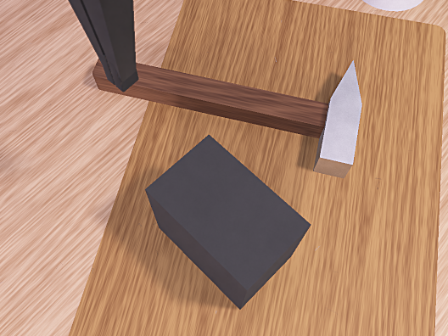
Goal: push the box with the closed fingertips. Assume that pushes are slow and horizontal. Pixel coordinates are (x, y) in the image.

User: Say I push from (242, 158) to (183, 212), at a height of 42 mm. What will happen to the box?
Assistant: It slides, and turns counterclockwise by about 40° (seen from above).
